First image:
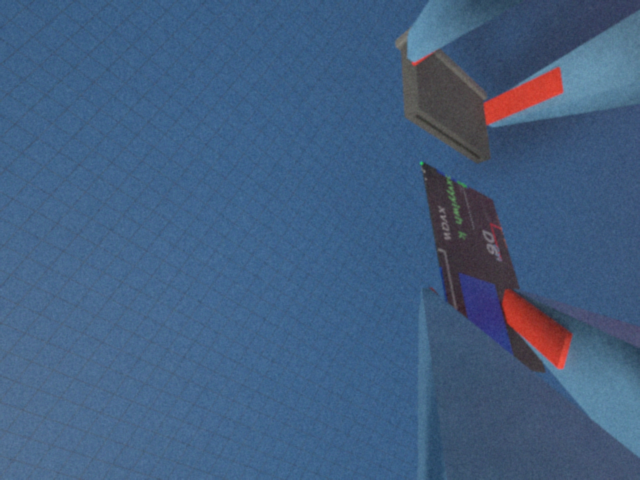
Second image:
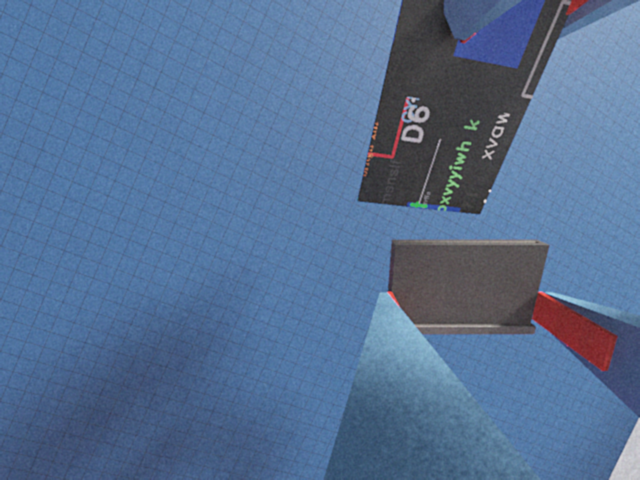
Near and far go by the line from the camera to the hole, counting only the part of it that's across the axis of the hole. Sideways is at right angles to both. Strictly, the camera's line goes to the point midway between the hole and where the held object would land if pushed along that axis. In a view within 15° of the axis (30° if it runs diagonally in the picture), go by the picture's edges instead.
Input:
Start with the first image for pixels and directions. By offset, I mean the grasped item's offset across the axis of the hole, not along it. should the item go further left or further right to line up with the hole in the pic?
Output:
further left

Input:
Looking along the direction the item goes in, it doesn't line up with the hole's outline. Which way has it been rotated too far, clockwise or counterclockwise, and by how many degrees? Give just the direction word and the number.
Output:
counterclockwise 6

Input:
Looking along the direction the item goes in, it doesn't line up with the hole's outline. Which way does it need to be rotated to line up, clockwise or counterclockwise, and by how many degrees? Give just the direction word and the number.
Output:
clockwise 6

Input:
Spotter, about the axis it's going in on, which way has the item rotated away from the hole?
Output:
Counterclockwise

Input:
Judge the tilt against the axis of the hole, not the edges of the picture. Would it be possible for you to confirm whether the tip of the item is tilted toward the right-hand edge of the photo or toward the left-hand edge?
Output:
It is tilted toward the left-hand edge.

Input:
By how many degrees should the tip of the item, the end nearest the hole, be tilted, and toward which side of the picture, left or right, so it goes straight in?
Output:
6° to the right

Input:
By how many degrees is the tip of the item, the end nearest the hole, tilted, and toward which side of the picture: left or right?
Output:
6° to the left

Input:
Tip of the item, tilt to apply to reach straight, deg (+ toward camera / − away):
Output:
13°

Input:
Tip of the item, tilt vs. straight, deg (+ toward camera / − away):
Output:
-13°

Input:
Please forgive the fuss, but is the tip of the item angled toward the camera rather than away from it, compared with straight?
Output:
No

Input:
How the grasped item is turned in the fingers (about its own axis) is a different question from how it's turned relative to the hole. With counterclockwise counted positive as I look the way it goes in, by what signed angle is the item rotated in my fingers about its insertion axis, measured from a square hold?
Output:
-31°

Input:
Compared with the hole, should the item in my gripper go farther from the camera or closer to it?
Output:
It should go closer to the camera.

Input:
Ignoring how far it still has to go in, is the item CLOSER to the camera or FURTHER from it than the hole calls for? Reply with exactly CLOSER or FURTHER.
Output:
FURTHER

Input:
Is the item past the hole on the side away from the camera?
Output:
Yes
